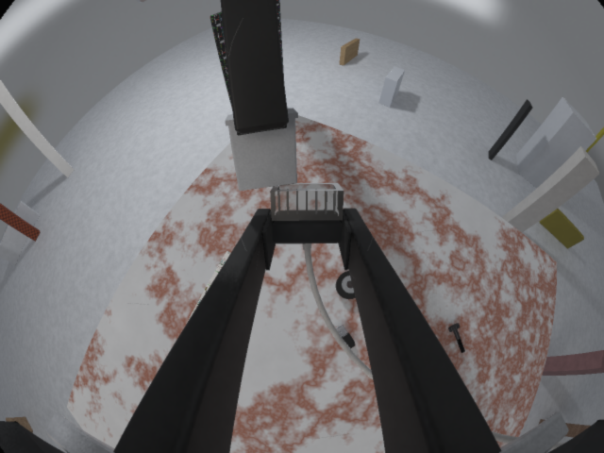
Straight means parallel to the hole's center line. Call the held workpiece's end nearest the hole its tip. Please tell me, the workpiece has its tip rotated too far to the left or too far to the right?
Too far to the right.
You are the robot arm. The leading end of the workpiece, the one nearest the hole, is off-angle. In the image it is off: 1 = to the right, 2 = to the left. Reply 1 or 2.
1
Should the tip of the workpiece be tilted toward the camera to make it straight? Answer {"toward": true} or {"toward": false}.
{"toward": true}
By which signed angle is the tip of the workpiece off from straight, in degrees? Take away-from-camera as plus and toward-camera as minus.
+18°
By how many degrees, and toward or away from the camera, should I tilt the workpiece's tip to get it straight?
18 degrees, toward the camera.
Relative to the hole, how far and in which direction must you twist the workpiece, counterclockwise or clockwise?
Twist it 11° clockwise.
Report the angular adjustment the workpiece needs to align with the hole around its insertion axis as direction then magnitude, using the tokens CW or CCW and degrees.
CW 11
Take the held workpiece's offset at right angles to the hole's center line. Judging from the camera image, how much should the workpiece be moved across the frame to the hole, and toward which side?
16.7 mm toward the right
